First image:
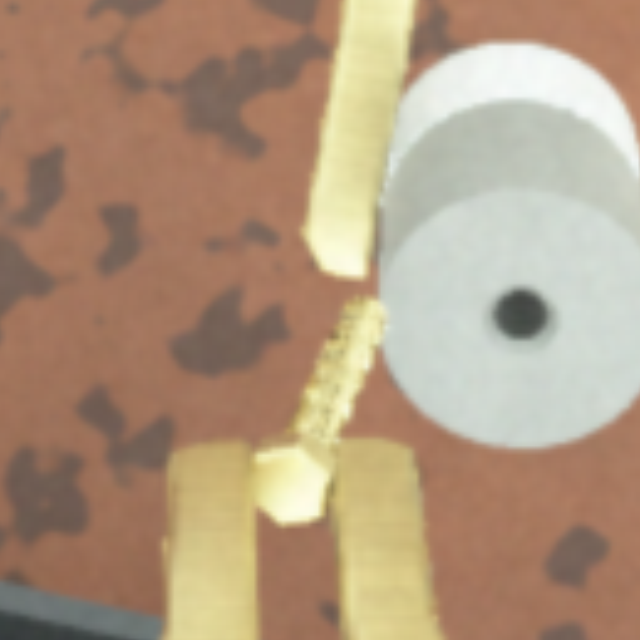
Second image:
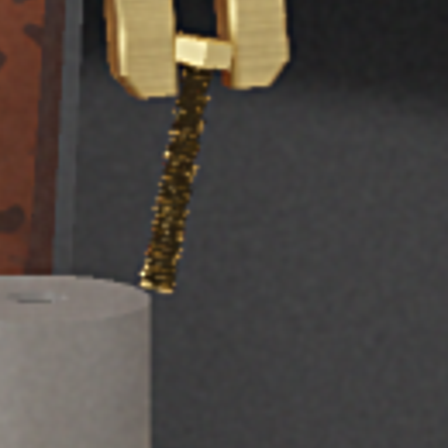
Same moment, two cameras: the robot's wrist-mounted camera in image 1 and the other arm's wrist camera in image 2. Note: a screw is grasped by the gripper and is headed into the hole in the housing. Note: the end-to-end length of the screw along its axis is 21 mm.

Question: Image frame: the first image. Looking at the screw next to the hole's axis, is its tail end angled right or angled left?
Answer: left
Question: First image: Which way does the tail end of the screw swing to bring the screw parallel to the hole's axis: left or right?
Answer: right
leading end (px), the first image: [365, 316]
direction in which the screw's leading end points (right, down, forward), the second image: [-0.19, 0.98, -0.04]
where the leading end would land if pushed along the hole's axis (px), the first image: [365, 313]
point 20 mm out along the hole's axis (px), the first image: [531, 490]
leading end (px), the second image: [157, 288]
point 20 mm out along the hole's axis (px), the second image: [35, 50]
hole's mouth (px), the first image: [520, 320]
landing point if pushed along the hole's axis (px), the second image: [157, 293]
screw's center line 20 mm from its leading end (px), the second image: [202, 48]
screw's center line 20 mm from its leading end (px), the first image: [291, 481]
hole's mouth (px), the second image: [36, 297]
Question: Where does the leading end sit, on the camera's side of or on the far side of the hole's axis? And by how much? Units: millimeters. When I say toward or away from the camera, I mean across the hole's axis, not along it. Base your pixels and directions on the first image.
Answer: camera's side, 0.4 mm
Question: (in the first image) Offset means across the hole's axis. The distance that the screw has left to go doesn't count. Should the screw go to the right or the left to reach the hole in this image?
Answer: The right
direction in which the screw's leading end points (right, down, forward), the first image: [0.26, -0.25, 0.93]
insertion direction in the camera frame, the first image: [0.07, -0.25, 0.96]
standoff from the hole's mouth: 0.4 mm
